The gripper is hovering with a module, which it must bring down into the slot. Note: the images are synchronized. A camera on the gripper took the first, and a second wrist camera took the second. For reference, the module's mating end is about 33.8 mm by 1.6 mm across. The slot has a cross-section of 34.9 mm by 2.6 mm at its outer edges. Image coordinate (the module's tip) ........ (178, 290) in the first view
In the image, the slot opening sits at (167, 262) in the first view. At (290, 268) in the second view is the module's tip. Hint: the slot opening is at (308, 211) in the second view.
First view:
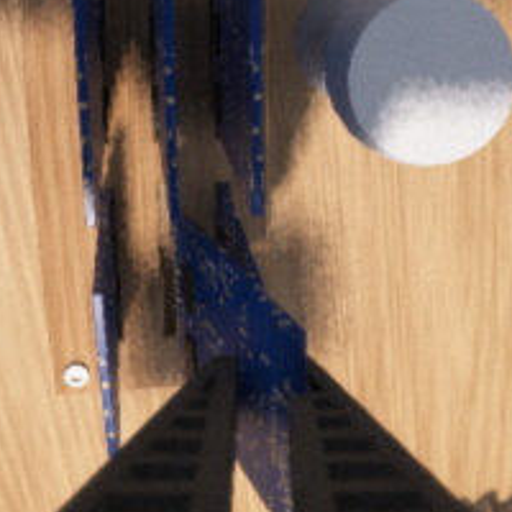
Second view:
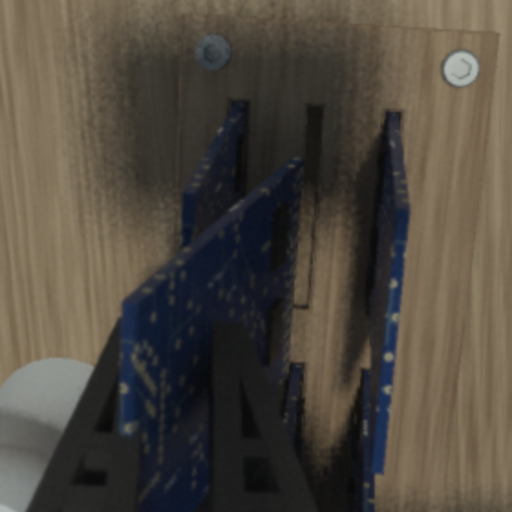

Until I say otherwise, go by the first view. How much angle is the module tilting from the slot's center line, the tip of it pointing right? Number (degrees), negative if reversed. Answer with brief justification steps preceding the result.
Tip at (178, 290)
50 mm back along its center line: (266, 406)
If it were straight, that would be at (198, 421)
The difference has a component of 70.2 px right
At about 6.91 px/mm, that's 70.2 / 6.91 = 10.2 mm
Its back end leans asin(10.2 / 50) = 12° that way, so its tip points left
So: -12

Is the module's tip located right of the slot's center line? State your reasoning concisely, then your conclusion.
Tip at (178, 290), slot at (167, 262)
Gap along the axis ≈ 22.7 mm
Pushed straight in, it lands at (172, 251)
Its miss has a component of 7.0 px right
Scale that way ≈ 4.62 px/mm
Offset = 7.0 / 4.62 = 1.5 mm
So: yes

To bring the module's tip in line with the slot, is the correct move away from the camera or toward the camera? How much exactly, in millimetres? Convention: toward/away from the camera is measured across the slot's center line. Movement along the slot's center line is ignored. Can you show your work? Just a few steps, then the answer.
The first view: tip at (178, 290), slot at (167, 262)
The second view: tip at (290, 268), slot at (308, 211)
Let g be the gap along the axis, d the offset away from the first view's camera, and s the offset to the right in the first view
s ≈ 1.5 mm
In the first view it looks 5.6 mm out along the axis: 0.35 g + 0.94 d - 0.01 s = 5.6
In the second view it looks 8.7 mm out along the axis: 0.27 g - 0.95 d + 0.17 s = 8.7
Solving: g = 22.6 mm, d = -2.5 mm
So: away, 2.5 mm

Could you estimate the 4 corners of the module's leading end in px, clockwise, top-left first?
(170, 206), (178, 205), (186, 368), (178, 369)

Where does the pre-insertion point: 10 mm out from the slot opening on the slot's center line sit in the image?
(169, 279)

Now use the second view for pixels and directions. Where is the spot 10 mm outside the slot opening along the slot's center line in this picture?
(305, 228)

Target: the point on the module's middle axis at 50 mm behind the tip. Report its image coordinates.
(171, 407)

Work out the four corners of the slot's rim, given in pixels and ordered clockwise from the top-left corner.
(307, 106), (324, 107), (308, 311), (293, 310)

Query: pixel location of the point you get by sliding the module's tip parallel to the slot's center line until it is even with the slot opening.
(299, 226)
